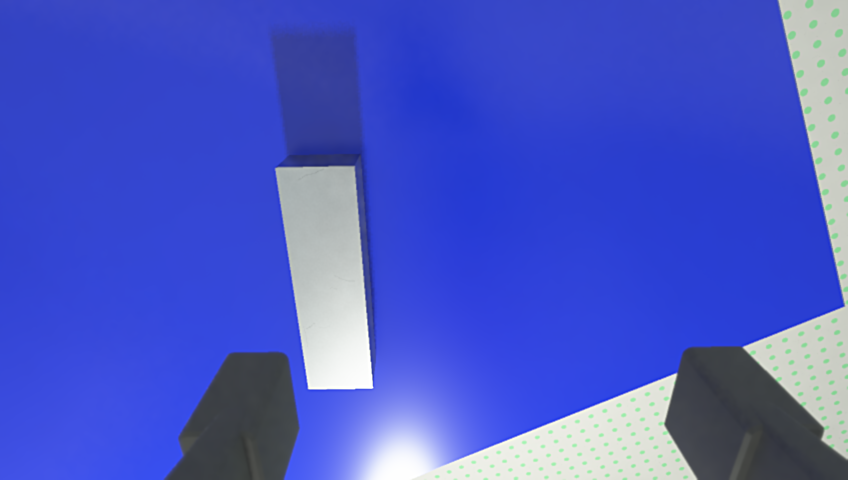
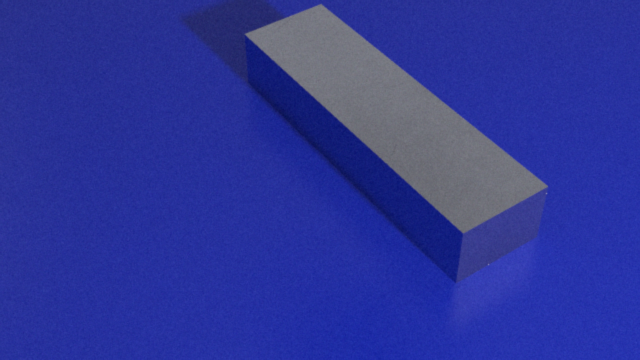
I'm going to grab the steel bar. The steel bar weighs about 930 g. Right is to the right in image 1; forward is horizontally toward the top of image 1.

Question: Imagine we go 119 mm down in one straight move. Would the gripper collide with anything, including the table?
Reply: No.
